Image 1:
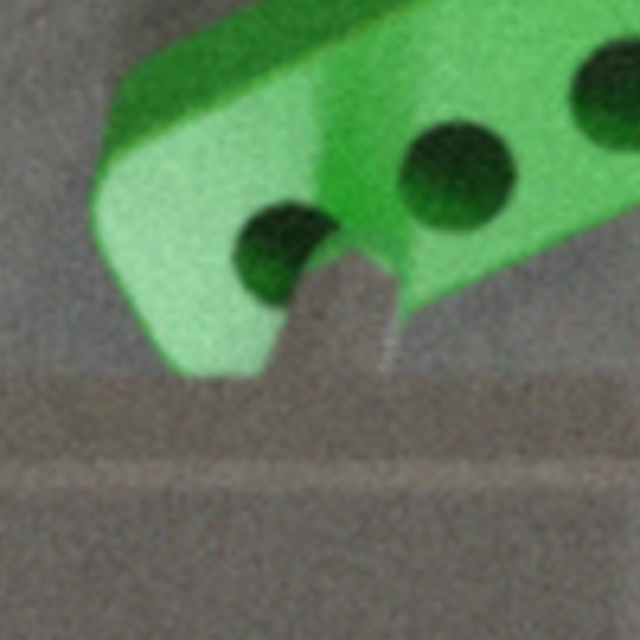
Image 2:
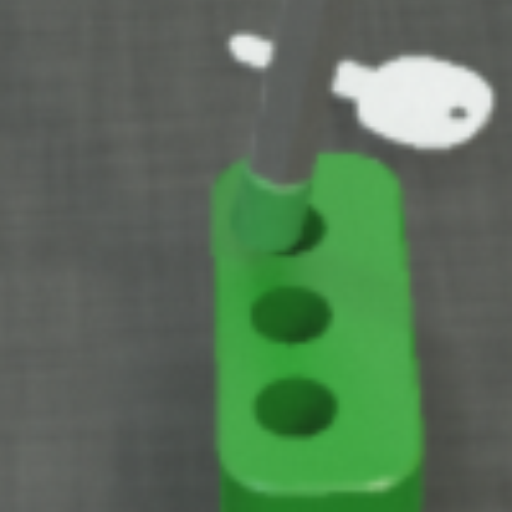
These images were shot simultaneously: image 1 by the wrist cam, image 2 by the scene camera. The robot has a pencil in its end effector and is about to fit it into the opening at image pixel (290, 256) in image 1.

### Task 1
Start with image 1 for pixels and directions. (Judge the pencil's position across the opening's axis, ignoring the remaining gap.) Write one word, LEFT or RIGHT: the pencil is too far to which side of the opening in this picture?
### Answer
RIGHT
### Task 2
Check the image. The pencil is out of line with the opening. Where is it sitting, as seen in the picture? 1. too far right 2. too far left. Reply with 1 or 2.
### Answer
1
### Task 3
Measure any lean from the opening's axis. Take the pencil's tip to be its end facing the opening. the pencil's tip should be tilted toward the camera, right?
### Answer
yes
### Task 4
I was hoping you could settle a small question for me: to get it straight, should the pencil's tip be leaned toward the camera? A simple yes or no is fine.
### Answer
Yes
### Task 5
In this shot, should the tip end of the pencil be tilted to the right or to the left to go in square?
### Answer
It should be tilted to the left.
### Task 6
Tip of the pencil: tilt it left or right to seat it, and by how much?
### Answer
Left by 5°
